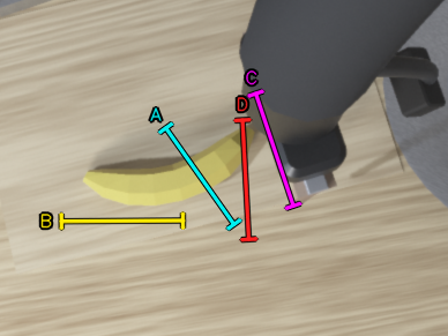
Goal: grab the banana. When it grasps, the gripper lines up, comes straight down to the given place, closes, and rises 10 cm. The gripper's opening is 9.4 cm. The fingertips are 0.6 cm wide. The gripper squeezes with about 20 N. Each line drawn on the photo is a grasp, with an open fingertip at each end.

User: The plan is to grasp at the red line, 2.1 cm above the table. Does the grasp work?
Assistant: No.
